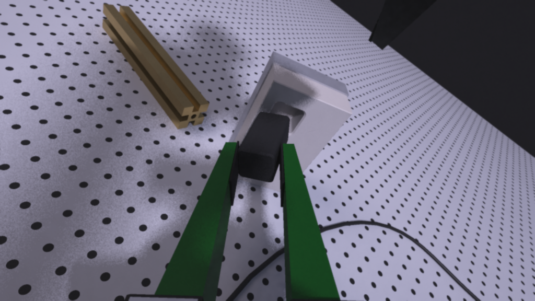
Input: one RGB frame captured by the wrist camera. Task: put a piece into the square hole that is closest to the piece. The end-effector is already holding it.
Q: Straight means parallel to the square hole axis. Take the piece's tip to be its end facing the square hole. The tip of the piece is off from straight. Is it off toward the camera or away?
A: away
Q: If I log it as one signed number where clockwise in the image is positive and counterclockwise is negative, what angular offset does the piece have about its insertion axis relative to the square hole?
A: -24°
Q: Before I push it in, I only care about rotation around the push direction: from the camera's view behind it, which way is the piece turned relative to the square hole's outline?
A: Counterclockwise
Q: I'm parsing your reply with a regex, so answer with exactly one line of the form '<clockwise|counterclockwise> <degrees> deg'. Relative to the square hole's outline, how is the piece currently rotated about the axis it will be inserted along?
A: counterclockwise 24 deg
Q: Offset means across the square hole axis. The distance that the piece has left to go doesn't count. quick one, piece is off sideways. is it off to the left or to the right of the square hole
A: to the left
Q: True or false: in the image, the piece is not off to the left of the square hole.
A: False
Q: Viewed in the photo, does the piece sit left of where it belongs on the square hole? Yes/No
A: Yes
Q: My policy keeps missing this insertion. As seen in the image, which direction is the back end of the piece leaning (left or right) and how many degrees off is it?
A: Left, 14 degrees
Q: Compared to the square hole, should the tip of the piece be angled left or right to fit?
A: Left.
